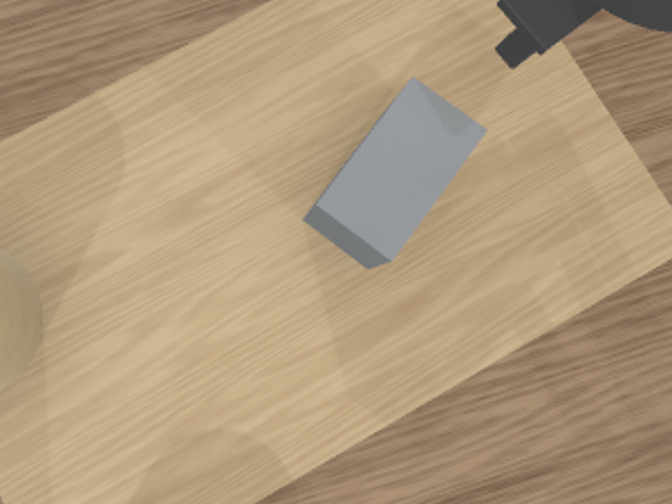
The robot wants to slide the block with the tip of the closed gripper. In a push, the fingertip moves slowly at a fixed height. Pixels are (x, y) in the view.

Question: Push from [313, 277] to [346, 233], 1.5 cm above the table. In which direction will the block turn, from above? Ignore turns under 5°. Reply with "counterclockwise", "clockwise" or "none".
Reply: none

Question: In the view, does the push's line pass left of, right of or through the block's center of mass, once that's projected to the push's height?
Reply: Through it

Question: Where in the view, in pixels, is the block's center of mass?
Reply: [389, 177]
